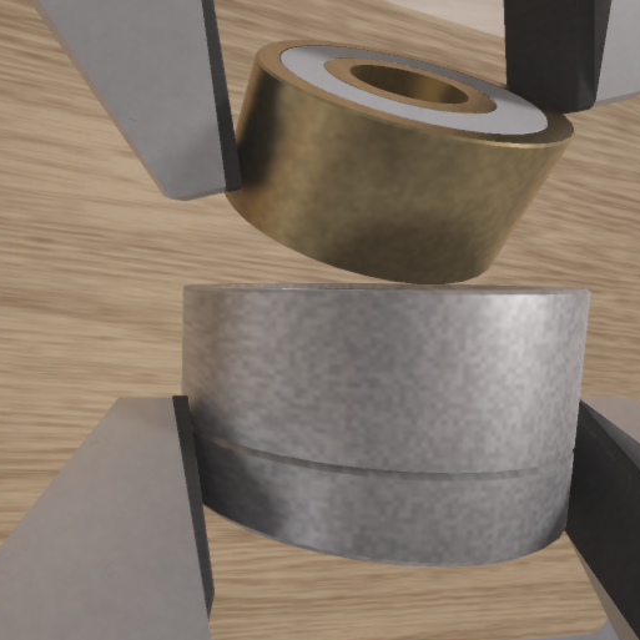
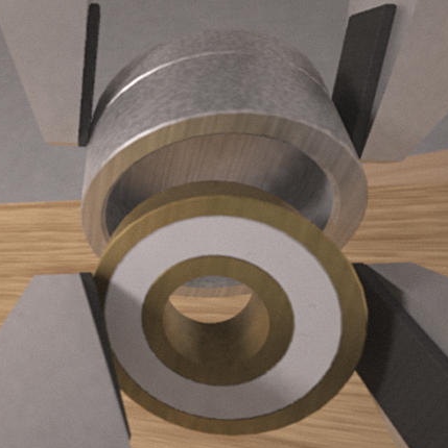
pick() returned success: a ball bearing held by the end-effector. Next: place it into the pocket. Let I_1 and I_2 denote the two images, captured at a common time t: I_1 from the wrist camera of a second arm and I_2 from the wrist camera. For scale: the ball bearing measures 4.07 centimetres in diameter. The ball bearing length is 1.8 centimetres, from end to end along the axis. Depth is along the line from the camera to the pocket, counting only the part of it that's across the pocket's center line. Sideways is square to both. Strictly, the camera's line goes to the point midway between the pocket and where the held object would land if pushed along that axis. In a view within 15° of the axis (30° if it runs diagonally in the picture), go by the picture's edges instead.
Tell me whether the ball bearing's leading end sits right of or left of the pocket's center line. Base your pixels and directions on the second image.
left
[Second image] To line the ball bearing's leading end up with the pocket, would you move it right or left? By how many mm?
right, 1.9 mm
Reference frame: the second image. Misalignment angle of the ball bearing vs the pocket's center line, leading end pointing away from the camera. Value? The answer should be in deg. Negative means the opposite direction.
34
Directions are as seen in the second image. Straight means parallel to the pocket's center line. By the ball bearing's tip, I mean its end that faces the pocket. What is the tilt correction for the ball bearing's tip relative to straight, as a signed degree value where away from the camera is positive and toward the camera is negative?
-34°
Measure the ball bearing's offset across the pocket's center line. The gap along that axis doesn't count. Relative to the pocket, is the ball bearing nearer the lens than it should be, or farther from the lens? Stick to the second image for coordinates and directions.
Farther
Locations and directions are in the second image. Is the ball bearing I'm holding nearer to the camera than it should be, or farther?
It's farther than it should be.
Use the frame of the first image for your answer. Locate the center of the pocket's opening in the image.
(362, 285)
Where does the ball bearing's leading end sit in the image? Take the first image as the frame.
(353, 207)
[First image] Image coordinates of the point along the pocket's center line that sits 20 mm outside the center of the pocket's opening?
(369, 143)
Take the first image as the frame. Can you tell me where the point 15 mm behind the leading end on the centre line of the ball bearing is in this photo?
(397, 107)
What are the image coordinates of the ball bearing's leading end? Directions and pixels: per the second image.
(207, 285)
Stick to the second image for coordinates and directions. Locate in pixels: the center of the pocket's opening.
(211, 222)
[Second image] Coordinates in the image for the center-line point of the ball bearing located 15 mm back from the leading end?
(212, 314)
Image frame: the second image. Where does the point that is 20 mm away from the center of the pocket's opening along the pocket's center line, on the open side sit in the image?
(221, 304)
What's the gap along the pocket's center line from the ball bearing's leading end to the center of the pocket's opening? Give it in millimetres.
11.7 mm
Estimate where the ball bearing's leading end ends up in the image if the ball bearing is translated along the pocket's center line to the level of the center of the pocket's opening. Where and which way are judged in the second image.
(203, 240)
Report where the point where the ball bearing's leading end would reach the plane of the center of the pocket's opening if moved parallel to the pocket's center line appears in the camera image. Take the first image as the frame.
(349, 285)
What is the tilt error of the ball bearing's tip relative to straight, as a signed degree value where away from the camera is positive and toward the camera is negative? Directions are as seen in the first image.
+28°
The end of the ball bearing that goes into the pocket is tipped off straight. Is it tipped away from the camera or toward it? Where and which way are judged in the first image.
away
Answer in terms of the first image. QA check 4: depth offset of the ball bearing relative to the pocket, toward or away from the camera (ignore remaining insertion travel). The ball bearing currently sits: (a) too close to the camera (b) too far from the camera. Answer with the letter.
b
